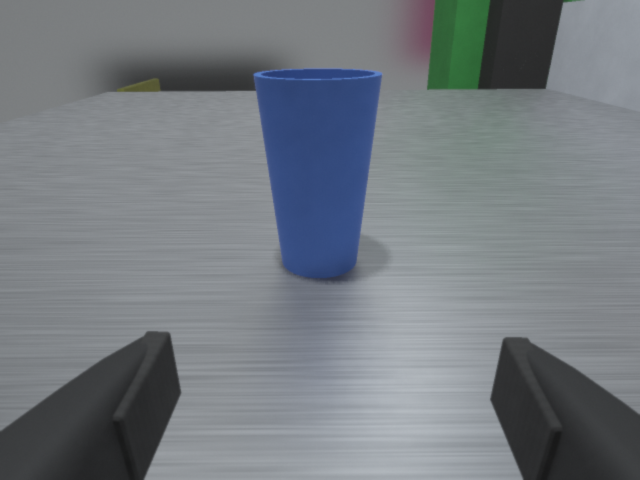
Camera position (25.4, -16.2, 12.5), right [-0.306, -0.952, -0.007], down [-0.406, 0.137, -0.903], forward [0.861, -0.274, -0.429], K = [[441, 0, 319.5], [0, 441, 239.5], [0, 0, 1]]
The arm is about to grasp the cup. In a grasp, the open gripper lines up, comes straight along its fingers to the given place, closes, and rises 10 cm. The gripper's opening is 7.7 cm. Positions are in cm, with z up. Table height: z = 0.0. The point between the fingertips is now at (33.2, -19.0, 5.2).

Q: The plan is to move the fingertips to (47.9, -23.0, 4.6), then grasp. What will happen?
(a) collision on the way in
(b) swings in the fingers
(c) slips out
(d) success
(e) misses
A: d
